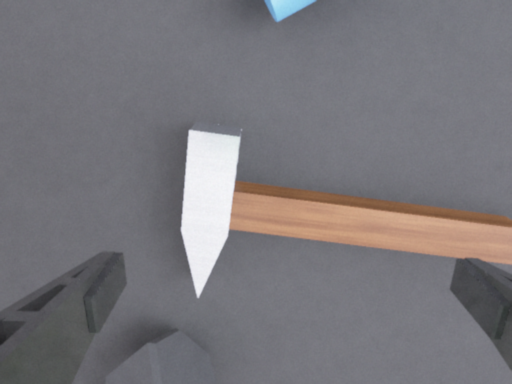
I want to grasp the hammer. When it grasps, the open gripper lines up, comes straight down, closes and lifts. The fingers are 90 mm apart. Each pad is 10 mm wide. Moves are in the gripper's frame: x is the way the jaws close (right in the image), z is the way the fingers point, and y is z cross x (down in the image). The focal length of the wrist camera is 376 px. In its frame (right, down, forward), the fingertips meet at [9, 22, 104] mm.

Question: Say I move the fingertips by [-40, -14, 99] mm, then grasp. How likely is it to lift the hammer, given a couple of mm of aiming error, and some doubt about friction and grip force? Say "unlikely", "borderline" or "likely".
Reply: likely
